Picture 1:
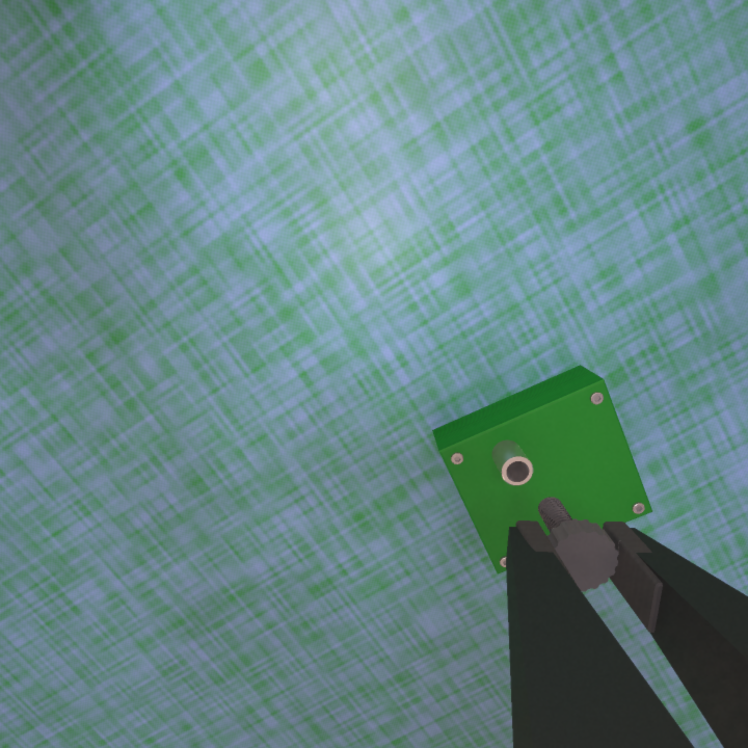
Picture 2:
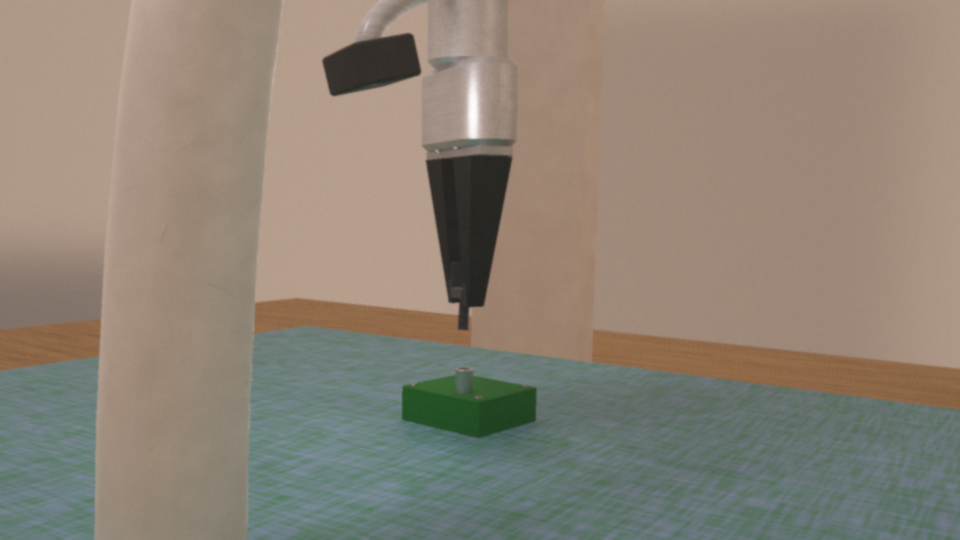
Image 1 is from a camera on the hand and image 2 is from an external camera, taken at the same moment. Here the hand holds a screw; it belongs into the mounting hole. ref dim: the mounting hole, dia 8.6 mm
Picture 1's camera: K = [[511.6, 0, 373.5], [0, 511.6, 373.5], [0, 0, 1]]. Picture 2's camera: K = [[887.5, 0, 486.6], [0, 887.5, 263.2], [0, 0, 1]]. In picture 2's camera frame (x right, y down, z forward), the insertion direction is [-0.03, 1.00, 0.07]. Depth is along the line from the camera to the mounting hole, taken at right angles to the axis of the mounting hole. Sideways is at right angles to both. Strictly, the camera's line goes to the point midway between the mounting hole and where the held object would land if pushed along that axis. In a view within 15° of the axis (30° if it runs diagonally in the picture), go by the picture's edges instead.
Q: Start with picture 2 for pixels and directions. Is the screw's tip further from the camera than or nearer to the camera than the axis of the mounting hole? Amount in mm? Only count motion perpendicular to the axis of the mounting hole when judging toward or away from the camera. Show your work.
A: Picture 2: tip at (462, 329), mounting hole at (464, 368)
Picture 1: tip at (549, 507), mounting hole at (517, 471)
Let g be the gap along the axis, d the offset away from picture 2's camera, and s the offset to the right in picture 2
s ≈ -1.5 mm
In picture 2 it looks 26.7 mm out along the axis: 0.98 g + 0.19 d = 26.7
In picture 1 it looks 14.4 mm out along the axis: 0.5 g + 0.73 d + 0.47 s = 14.4
Solving: g = 26.8 mm, d = 2.3 mm
=> 2.3 mm further

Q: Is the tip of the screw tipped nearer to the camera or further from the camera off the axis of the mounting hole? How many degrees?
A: 0°

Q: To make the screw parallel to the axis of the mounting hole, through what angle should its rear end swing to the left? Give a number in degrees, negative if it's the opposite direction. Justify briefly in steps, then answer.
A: Tip at (462, 329)
10 mm back along its center line: (463, 314)
If it were straight, that would be at (463, 314)
The difference has a component of 0.4 px to the right
At about 1.47 px/mm, that's 0.4 / 1.47 = 0.3 mm
Its rear end leans asin(0.3 / 10) = 2° that way, so its tip points to the left
=> 2
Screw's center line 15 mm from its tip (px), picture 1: (566, 534)
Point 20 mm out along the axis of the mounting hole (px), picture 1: (534, 498)
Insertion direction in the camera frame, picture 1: [-0.01, -0.26, 0.97]
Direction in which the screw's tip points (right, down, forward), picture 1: [0.00, -0.28, 0.96]
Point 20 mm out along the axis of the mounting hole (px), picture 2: (465, 339)
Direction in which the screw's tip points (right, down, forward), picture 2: [-0.05, 1.00, 0.07]
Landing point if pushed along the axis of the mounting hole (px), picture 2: (462, 368)
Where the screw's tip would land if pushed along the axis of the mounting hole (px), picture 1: (525, 470)

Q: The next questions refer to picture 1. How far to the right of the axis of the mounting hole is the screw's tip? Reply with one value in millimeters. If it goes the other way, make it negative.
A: 2.6
